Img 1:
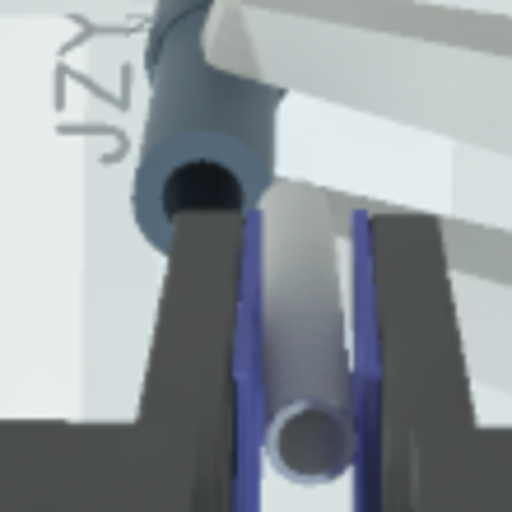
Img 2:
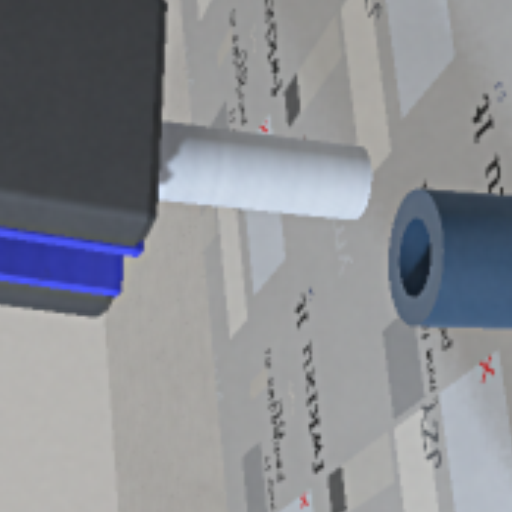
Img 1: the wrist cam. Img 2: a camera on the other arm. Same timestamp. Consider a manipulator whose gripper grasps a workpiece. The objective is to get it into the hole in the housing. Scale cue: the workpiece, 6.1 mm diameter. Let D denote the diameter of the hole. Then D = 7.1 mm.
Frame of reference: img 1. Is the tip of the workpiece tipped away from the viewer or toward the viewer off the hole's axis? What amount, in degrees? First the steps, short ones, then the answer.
If it were straight, the workpiece would be seen about 27° from end-on
It's seen about 26° from end-on
Its rear end leans 27 - 26 = 1° toward the viewer, so its tip points away from the viewer
Answer: 1° away
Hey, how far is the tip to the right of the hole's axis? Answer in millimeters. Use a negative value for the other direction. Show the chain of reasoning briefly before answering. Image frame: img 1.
Tip at (294, 214), hole at (202, 198)
Gap along the axis ≈ 8.1 mm
Pushed straight in, it lands at (294, 168)
Its miss has a component of 89.8 px to the right
Scale that way ≈ 11.65 px/mm
Offset = 89.8 / 11.65 = 7.7 mm
Answer: 7.7
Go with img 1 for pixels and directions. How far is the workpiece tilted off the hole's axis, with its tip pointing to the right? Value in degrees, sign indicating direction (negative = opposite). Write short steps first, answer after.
Tip at (294, 214)
30 mm back along its center line: (310, 432)
If it were straight, that would be at (290, 442)
The difference has a component of 19.7 px to the right
At about 15.43 px/mm, that's 19.7 / 15.43 = 1.3 mm
Its rear end leans asin(1.3 / 30) = 2° that way, so its tip points to the left
Answer: -2
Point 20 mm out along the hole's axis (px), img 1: (187, 327)
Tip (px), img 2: (356, 183)
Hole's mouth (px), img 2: (414, 257)
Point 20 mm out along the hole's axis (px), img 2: (195, 247)
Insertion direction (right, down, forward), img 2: [0.91, 0.00, 0.42]
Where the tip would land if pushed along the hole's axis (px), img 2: (445, 189)
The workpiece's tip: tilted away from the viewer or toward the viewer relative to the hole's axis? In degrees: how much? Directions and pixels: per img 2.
2° away
